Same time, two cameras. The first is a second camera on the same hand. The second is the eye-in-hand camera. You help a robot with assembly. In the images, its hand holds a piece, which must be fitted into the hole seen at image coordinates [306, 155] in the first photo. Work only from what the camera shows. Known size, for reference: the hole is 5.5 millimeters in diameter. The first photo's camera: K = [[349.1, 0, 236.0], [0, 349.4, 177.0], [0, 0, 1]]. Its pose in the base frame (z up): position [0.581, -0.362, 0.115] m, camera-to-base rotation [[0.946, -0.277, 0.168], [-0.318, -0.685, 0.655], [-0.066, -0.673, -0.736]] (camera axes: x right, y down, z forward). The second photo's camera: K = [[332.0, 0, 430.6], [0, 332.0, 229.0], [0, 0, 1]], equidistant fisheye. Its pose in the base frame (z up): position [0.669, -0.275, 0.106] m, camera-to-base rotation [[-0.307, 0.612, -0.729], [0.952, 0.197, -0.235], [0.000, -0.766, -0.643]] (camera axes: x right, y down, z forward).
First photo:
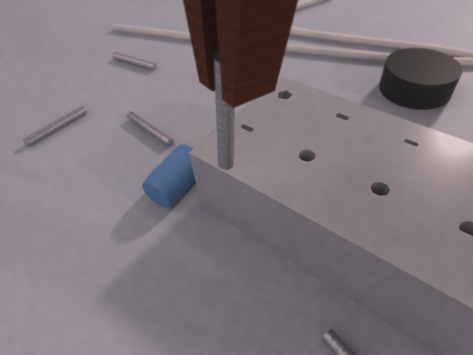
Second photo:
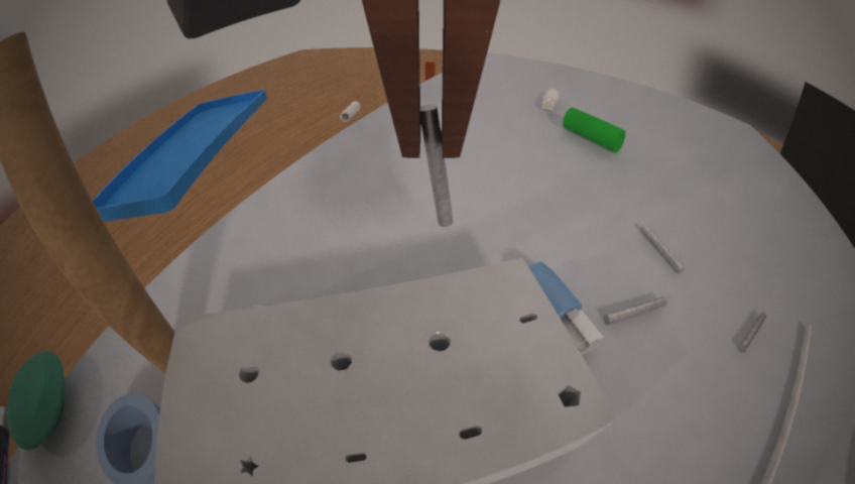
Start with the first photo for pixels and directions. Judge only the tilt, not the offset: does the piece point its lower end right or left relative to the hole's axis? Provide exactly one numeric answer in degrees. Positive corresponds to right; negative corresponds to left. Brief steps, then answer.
Lower end at [225, 163]
20 mm back along its center line: [225, 111]
If it were straight, that would be at [218, 105]
The difference has a component of 7.6 px right
At about 4.17 px/mm, that's 7.6 / 4.17 = 1.8 mm
Its tail end leans asin(1.8 / 20) = 5° that way, so its lower end points left
=> -5
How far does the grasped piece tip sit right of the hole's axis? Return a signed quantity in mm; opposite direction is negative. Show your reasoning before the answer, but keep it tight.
Lower end at [225, 163], hole at [306, 155]
Gap along the axis ≈ 14.7 mm
Pushed straight in, it lands at [230, 196]
Its miss has a component of 76.4 px left
Scale that way ≈ 3.07 px/mm
Offset = 76.4 / 3.07 = 24.9 mm
=> -24.9
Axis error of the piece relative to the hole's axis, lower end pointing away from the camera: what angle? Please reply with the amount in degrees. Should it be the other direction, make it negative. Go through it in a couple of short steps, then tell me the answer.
If it were straight, the piece would be seen about 45° from end-on
It's seen about 38° from end-on
Its tail end leans 45 - 38 = 7° closer to the camera, so its lower end points farther from the camera
=> 7
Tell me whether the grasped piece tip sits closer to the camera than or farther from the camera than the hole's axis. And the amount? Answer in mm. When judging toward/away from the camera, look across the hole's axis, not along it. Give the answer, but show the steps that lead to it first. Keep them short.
The first photo: lower end at [225, 163], hole at [306, 155]
The second photo: lower end at [445, 222], hole at [439, 341]
Let g be the gap along the axis, d the offset away from the first photo's camera, and s the offset to the right in the first photo
s ≈ -24.9 mm
In the first photo it looks -4.5 mm out along the axis: 0.72 g + 0.68 d + 0.1 s = -4.5
In the second photo it looks 34.2 mm out along the axis: 0.51 g - 0.53 d - 0.68 s = 34.2
Solving: g = 14.7 mm, d = -18.5 mm
=> 18.5 mm closer
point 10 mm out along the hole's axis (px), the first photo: [309, 132]
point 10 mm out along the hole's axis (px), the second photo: [440, 320]
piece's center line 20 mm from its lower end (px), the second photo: [436, 161]
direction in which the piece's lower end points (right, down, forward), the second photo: [0.14, 0.76, 0.64]
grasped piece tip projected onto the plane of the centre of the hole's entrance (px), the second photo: [444, 257]
